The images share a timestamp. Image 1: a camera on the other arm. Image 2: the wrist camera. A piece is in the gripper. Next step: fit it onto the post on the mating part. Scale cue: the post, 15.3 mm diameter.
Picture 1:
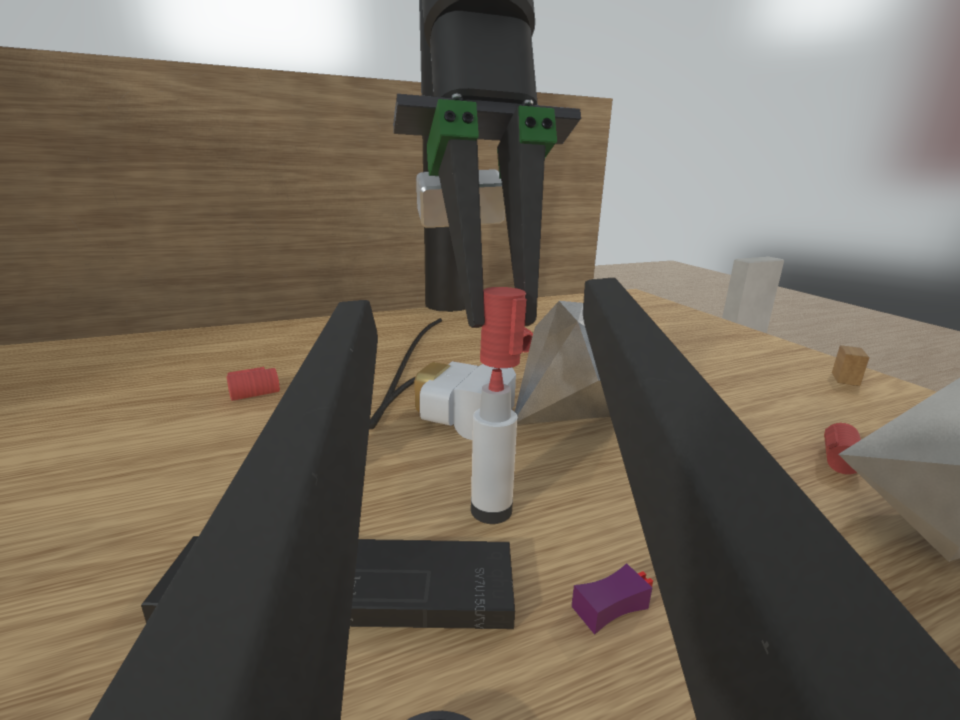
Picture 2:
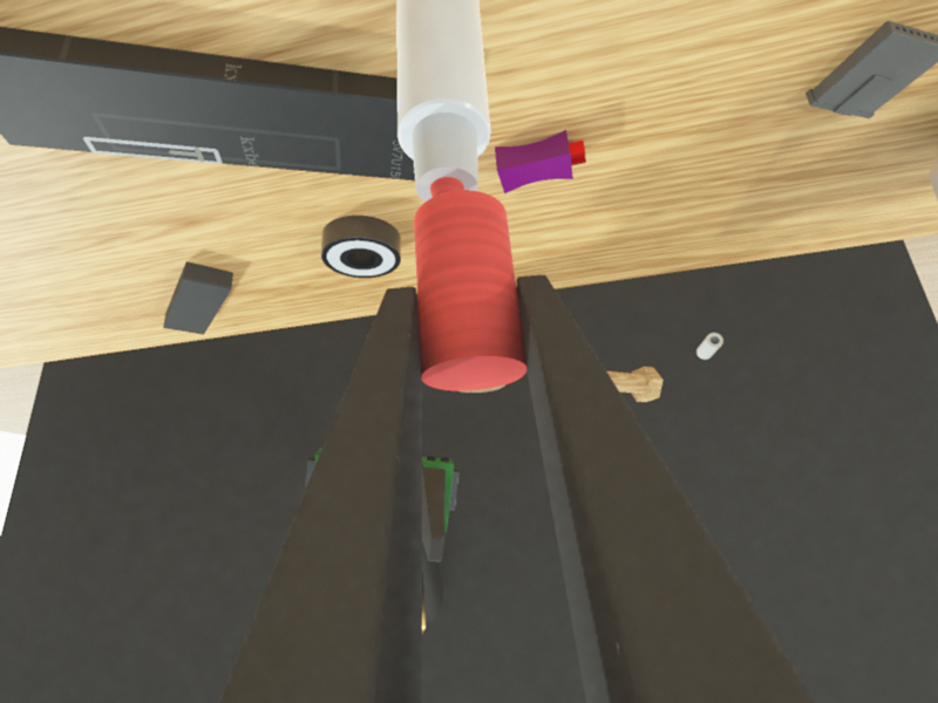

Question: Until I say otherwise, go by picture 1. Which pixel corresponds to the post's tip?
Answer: (497, 370)
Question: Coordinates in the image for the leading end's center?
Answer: (499, 361)
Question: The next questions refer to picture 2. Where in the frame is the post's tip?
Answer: (448, 224)
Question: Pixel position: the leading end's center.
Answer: (460, 219)
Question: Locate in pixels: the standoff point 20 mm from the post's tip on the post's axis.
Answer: (453, 307)
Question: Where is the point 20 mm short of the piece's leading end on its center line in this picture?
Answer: (468, 306)
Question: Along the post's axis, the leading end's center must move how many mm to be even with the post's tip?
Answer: 2.4 mm
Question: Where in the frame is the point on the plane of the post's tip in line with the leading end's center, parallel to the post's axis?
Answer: (459, 210)
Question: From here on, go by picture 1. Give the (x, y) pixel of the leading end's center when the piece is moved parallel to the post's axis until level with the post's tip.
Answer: (499, 365)
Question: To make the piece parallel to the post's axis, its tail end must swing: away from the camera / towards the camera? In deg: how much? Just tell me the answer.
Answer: 1° towards
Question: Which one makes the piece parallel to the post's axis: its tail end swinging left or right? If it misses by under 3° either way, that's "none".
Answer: none
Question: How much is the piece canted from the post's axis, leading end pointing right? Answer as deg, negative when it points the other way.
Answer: -1
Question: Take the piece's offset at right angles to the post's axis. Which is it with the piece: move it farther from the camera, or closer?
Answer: Move it closer to the camera, 5.3 mm.
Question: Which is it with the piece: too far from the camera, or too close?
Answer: Too far from the camera, 5.3 mm.
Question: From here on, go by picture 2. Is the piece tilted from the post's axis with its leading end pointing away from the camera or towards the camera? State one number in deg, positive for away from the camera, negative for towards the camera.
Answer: 1
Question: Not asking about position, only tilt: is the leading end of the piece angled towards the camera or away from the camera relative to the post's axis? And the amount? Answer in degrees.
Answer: 1° away
